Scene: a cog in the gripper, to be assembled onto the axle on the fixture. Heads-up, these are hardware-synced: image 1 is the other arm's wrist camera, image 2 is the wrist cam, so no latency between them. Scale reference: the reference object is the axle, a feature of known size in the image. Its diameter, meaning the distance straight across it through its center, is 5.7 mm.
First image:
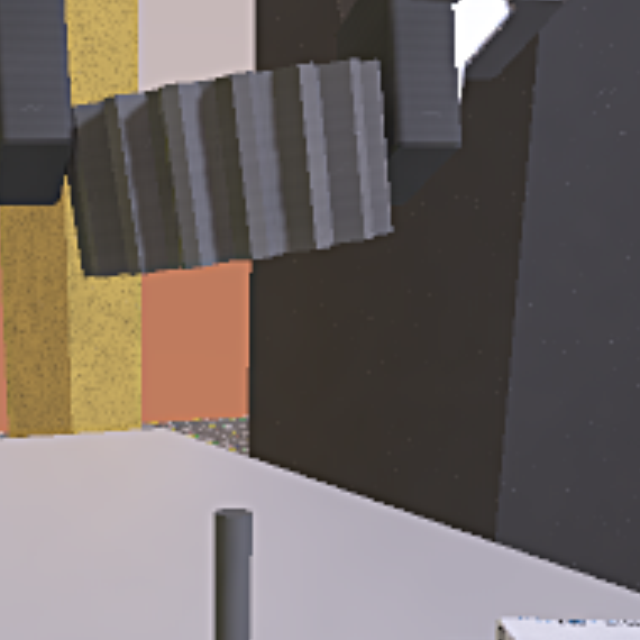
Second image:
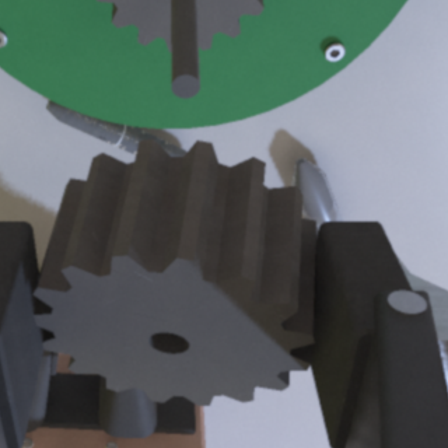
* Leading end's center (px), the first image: x=235, y=253
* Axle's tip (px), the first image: x=233, y=512
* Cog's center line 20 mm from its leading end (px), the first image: x=217, y=98
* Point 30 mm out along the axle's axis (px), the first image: x=236, y=304
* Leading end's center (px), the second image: x=186, y=235
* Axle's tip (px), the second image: x=185, y=86
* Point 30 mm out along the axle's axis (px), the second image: x=188, y=202
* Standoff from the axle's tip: 37 mm
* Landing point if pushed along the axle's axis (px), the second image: x=183, y=89
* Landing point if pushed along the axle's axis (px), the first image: x=232, y=513
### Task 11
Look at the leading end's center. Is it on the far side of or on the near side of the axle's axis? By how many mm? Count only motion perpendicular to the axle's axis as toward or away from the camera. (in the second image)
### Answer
Far side, 1 mm
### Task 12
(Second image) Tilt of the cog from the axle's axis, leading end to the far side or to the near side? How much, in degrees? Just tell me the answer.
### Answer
0°
